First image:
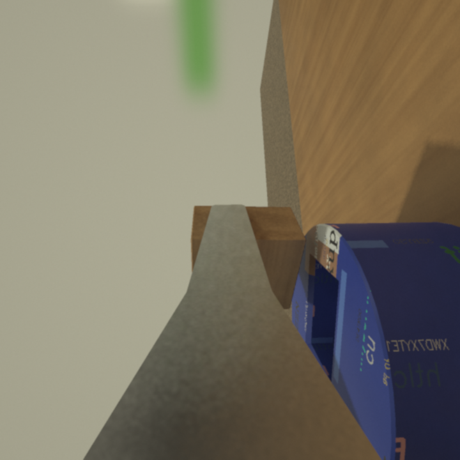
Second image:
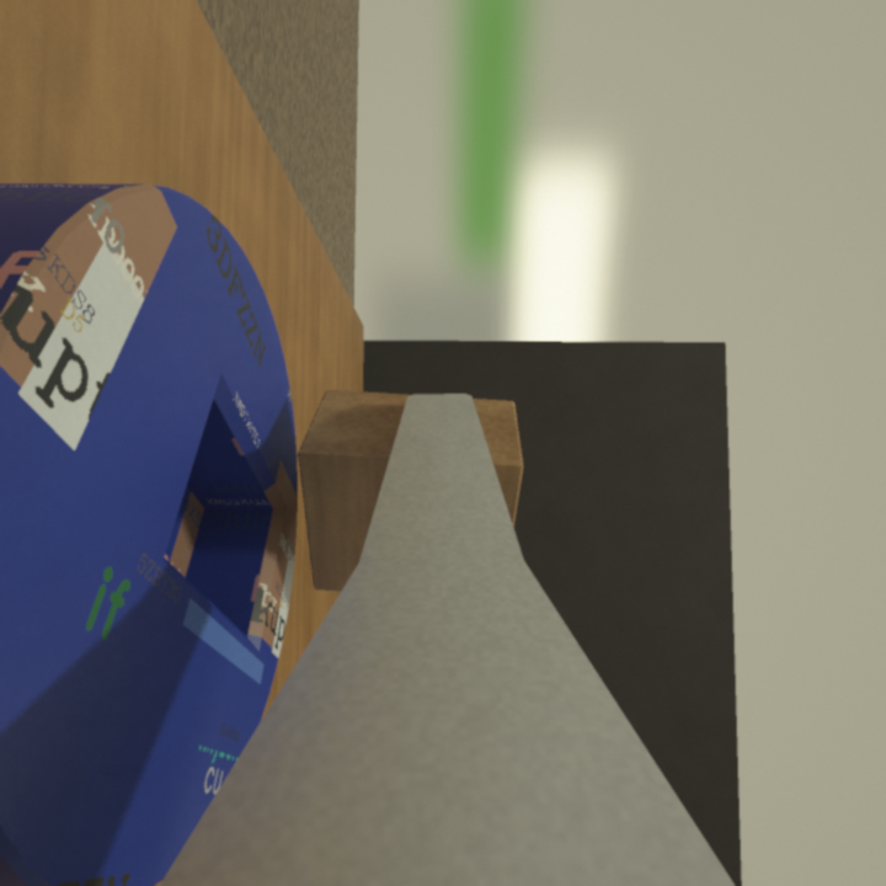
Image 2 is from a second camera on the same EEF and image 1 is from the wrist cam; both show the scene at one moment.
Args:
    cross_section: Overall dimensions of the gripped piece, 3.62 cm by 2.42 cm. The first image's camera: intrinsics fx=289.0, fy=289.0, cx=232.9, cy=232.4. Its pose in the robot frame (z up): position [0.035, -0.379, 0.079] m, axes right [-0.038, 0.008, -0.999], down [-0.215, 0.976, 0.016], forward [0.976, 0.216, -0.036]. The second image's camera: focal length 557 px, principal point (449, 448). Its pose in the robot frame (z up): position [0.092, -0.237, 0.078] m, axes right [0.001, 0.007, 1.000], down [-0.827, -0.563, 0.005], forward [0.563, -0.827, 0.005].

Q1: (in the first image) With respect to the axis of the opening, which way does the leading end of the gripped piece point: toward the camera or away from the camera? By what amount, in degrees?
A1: away, 3°

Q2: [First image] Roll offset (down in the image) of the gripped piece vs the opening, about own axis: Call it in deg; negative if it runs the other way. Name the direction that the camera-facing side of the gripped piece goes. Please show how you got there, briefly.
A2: Across its leading end, its midline runs from (284, 288) to (298, 222)
Matched to the opening, that would run from (287, 296) to (293, 217)
So it's rolled about 22° down in the image
Answer: 22

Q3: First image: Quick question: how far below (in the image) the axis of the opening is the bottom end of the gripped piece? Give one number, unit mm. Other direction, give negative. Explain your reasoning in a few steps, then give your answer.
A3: Leading end at (290, 258), opening at (319, 318)
Gap along the axis ≈ 7.4 mm
Pushed straight in, it lands at (307, 257)
Its miss has a component of 61.0 px up in the image
Scale that way ≈ 2.52 px/mm
Offset = 61.0 / 2.52 = 24.2 mm
Answer: -24.2

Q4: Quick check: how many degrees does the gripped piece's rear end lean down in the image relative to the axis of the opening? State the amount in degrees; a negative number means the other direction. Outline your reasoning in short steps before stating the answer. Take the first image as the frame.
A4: Leading end at (290, 258)
30 mm back along its center line: (220, 258)
If it were straight, that would be at (220, 259)
The difference has a component of 0.9 px up in the image
At about 2.37 px/mm, that's 0.9 / 2.37 = 0.4 mm
Its rear end leans asin(0.4 / 30) = 1° that way, so its leading end points down in the image
Answer: -1

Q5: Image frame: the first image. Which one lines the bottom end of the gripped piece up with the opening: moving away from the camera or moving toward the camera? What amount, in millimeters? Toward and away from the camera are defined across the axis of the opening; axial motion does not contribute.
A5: toward, 9.0 mm

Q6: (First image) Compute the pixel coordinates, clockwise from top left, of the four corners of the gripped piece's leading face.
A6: (291, 208), (306, 240), (290, 307), (279, 271)

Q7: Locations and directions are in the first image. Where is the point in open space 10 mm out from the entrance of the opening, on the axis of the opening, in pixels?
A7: (293, 319)

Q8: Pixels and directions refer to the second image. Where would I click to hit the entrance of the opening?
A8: (242, 525)

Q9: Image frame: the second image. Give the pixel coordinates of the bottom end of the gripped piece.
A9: (319, 489)

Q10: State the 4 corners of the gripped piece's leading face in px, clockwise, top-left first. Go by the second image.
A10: (325, 392), (334, 516), (313, 586), (297, 453)

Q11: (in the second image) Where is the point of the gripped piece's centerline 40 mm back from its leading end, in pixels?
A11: (503, 500)

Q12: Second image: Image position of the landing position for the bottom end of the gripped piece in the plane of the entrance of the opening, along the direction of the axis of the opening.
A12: (285, 489)
